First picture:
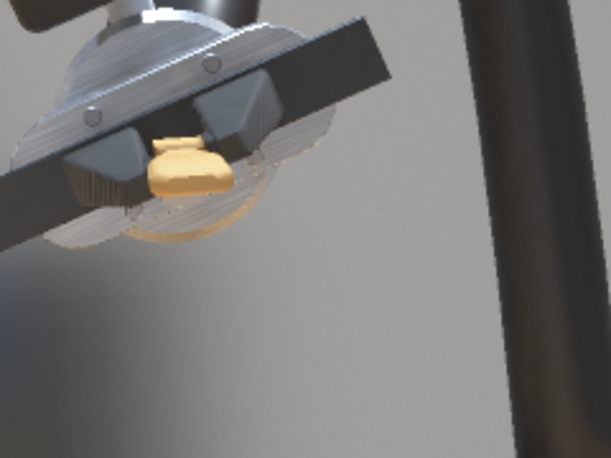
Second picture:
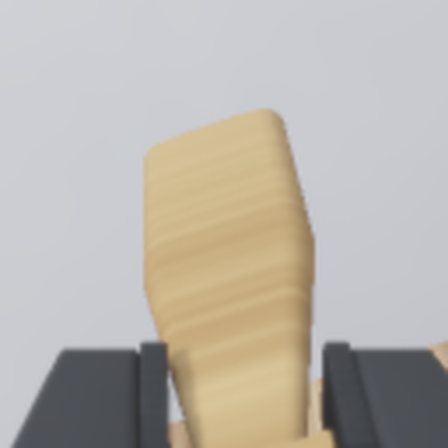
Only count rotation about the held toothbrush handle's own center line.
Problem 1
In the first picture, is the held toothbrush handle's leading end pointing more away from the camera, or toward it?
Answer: toward
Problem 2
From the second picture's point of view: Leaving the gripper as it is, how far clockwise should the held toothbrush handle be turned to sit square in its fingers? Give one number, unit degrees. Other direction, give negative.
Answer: +20
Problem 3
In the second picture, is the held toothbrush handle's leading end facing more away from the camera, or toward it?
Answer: away
